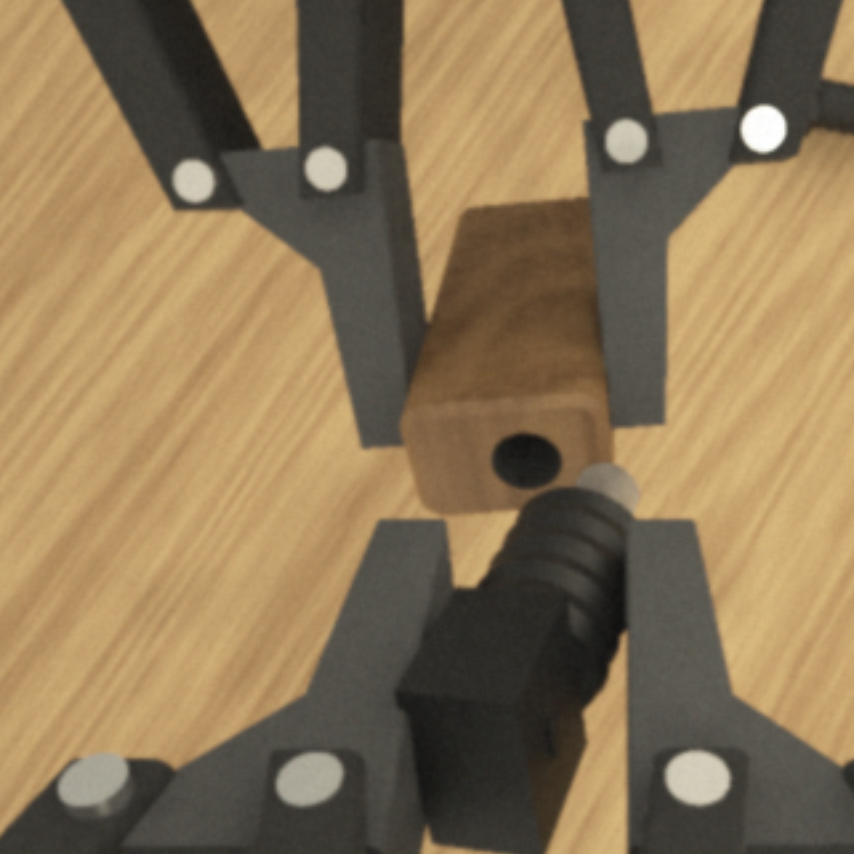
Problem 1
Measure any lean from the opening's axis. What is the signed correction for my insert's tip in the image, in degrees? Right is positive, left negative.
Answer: -14°

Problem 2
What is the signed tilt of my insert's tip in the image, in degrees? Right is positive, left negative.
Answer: 14°

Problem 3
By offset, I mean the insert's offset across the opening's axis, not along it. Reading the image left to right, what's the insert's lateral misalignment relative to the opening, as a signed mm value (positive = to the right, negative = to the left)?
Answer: +10 mm

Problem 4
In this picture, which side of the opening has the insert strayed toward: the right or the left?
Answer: It has strayed toward the right.

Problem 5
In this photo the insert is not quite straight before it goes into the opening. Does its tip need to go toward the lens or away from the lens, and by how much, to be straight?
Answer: Toward the lens, 4°

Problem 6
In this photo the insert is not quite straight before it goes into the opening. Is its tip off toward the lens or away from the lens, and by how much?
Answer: Away from the lens, 4°
